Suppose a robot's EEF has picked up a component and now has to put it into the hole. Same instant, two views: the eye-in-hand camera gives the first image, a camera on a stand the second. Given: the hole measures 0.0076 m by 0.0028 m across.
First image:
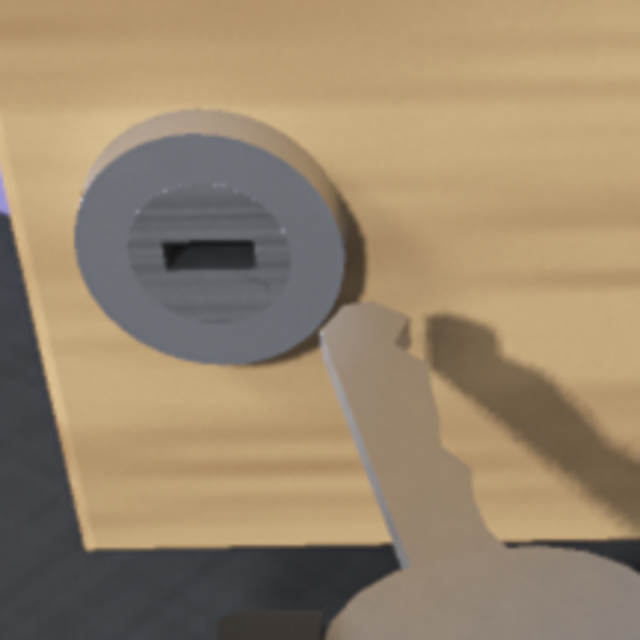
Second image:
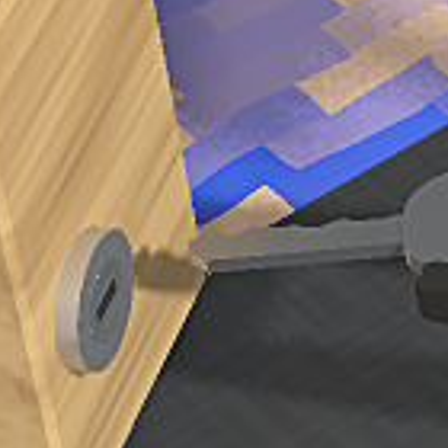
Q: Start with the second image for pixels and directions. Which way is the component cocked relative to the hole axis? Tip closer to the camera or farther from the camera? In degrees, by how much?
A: 10° closer

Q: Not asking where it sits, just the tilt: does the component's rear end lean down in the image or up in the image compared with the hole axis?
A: Up

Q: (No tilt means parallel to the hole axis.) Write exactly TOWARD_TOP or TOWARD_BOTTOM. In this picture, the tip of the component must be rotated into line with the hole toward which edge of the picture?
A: TOWARD_TOP

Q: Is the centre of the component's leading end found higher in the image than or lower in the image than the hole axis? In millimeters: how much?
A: 9.0 mm higher

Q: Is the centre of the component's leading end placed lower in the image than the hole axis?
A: No

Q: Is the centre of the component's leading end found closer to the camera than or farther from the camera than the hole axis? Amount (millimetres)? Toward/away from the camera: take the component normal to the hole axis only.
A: 9.2 mm farther

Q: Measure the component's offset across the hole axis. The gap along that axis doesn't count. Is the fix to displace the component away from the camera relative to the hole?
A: No

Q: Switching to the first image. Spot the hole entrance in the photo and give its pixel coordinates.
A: [209, 254]

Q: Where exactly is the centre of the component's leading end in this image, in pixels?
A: [359, 317]

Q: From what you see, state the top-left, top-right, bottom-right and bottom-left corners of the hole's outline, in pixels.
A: [161, 240], [253, 239], [257, 268], [166, 270]

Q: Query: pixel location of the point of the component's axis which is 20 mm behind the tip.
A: [418, 461]

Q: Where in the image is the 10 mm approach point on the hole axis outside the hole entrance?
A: [196, 324]

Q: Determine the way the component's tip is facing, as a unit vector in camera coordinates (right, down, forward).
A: [-0.27, -0.66, 0.70]

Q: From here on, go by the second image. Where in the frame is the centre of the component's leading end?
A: [190, 252]

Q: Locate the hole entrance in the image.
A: [106, 300]

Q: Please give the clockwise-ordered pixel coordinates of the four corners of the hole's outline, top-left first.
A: [113, 277], [116, 290], [98, 324], [95, 311]

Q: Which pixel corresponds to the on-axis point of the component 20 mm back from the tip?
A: [317, 240]

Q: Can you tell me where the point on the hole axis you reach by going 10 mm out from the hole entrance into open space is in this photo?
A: [167, 308]

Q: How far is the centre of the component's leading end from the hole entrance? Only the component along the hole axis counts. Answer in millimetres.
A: 9.0 mm

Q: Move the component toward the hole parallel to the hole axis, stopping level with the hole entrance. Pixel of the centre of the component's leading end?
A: [136, 245]

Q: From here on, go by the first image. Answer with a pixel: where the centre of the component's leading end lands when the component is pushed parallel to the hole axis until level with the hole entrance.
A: [364, 255]

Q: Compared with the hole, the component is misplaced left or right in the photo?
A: Right

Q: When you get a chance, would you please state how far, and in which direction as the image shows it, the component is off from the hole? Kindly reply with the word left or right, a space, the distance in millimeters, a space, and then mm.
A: right 12.6 mm
